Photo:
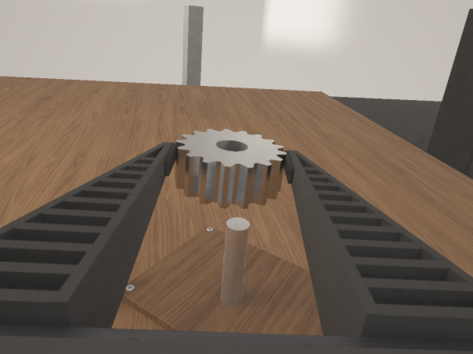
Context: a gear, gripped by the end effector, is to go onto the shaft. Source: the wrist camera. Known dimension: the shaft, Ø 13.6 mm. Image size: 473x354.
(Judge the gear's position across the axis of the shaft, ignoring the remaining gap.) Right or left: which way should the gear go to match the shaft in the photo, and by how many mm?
Right, 7.5 mm
